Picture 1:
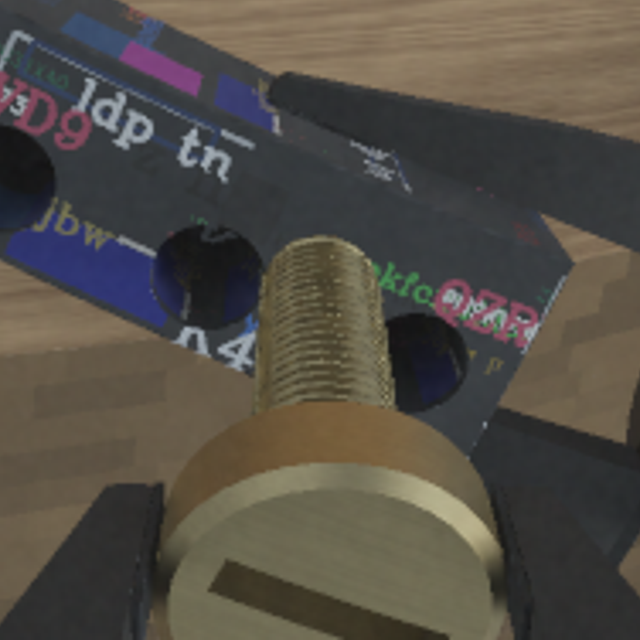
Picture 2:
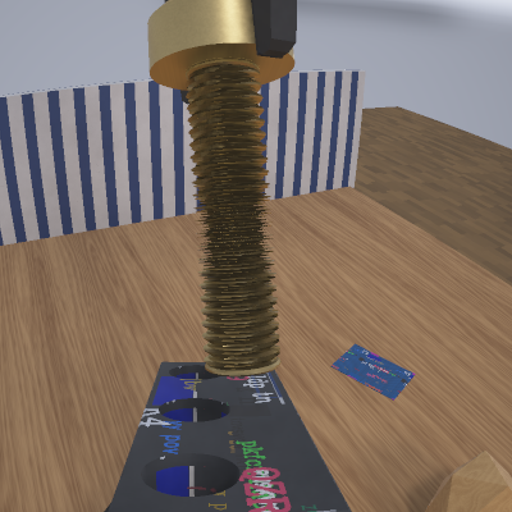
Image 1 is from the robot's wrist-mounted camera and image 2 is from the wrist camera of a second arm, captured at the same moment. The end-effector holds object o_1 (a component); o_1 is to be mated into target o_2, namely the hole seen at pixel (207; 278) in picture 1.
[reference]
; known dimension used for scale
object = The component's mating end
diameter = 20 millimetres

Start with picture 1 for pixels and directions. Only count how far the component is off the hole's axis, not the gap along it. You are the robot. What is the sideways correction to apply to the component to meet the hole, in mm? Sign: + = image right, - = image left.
-19.6 mm

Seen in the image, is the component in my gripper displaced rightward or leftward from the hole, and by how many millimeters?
Rightward, 19.6 mm

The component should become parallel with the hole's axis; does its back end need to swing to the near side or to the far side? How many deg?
4 deg to the near side

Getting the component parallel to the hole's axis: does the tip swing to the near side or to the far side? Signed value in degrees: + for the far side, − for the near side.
4

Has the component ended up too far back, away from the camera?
No

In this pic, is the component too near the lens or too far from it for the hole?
Too near
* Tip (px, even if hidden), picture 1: (320, 286)
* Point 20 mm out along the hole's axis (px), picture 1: (202, 316)
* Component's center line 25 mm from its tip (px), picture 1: (322, 350)
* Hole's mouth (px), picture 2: (194, 409)
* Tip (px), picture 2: (242, 366)
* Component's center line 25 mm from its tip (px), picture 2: (236, 269)
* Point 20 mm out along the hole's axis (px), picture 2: (194, 343)
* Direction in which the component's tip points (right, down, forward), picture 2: [0.07, 1.00, -0.06]
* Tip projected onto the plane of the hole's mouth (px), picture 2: (242, 428)
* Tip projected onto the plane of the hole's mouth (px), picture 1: (316, 254)

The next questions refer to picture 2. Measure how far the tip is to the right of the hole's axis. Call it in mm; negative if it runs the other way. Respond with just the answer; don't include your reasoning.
13.1

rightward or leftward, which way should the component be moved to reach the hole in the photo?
leftward

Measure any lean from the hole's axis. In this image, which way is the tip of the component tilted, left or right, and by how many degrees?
Right, 4 degrees
